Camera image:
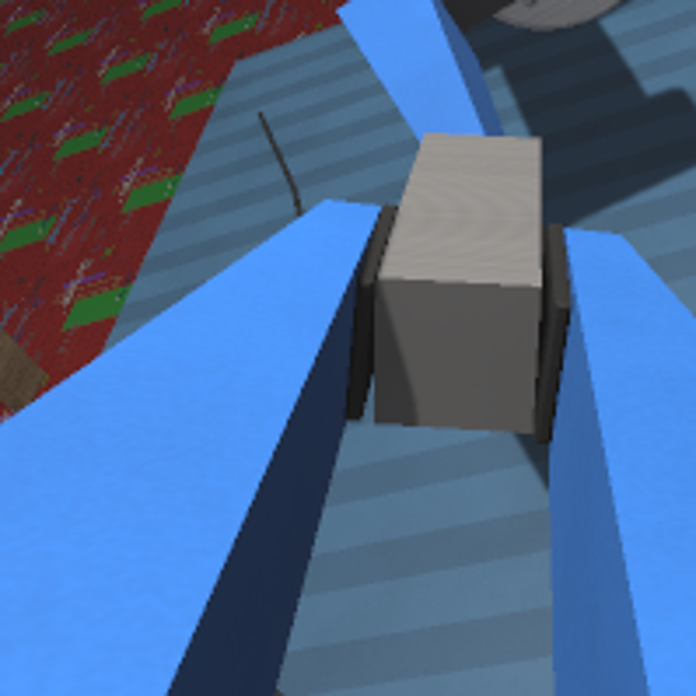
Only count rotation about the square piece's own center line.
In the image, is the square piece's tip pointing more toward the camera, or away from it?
Away

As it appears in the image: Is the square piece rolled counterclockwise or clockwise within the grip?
Counterclockwise

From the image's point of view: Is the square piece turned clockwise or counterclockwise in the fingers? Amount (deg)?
Counterclockwise, 4 degrees
